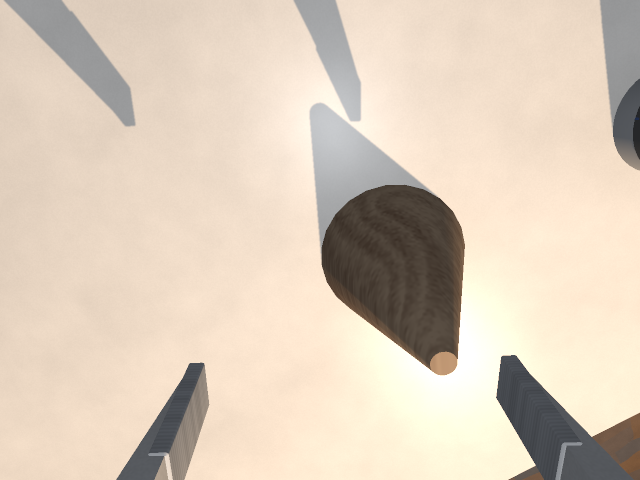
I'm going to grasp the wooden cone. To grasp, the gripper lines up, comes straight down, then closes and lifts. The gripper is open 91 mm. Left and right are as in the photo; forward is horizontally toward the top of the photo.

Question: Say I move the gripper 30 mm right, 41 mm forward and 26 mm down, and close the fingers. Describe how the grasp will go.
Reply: The fingers miss it, and close on air.

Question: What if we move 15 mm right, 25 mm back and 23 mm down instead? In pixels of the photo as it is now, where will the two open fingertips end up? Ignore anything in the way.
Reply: (265, 401) and (505, 395)
